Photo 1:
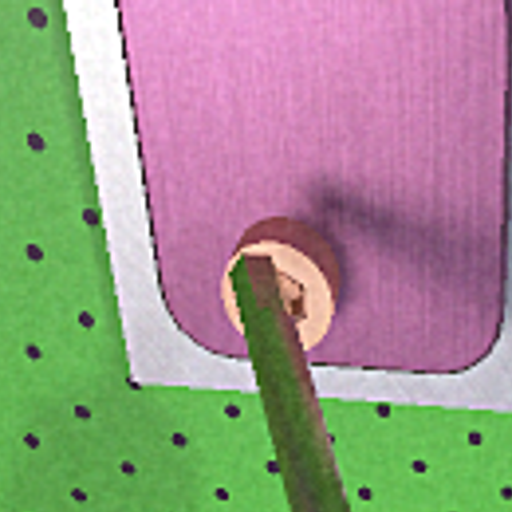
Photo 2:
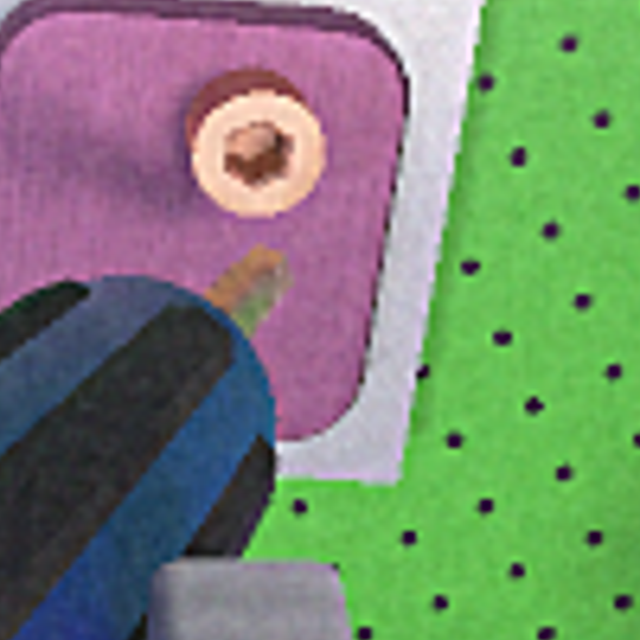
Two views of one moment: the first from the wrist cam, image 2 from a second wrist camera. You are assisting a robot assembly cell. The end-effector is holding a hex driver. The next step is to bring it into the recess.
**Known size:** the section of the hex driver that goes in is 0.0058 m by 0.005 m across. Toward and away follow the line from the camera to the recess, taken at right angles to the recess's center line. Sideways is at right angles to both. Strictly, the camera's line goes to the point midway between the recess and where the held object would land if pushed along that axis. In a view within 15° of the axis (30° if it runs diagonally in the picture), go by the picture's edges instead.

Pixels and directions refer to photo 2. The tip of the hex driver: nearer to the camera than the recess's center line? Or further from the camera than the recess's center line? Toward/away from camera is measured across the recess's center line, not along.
Further

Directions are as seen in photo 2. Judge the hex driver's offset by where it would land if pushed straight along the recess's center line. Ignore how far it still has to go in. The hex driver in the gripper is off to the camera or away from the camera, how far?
Away from the camera, 7 mm.

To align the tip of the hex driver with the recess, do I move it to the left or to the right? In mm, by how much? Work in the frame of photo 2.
3 mm right

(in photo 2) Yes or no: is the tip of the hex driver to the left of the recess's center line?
Yes

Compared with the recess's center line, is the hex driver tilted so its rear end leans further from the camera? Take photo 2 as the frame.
No

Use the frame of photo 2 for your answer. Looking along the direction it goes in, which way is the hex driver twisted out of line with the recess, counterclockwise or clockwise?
It's twisted 21.2° counterclockwise out of line.

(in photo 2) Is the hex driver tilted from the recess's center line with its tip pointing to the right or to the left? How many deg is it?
10.1 degrees right

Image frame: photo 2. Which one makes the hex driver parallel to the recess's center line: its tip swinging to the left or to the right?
Left

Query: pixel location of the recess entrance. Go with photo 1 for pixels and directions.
[277, 299]

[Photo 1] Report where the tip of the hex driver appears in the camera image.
[254, 272]

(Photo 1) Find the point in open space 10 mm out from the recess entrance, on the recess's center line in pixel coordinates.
[264, 336]

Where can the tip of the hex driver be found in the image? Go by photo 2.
[265, 273]

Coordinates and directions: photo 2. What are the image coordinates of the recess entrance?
[258, 154]

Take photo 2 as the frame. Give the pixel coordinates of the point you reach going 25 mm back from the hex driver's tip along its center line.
[223, 317]

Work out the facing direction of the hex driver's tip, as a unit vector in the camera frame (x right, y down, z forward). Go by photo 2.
[0.29, -0.09, 0.95]

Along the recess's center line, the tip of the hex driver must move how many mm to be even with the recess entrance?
12 mm

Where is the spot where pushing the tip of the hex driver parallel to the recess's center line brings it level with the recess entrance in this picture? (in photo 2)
[248, 225]

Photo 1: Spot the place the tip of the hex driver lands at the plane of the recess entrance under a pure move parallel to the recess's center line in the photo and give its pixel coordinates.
[271, 232]
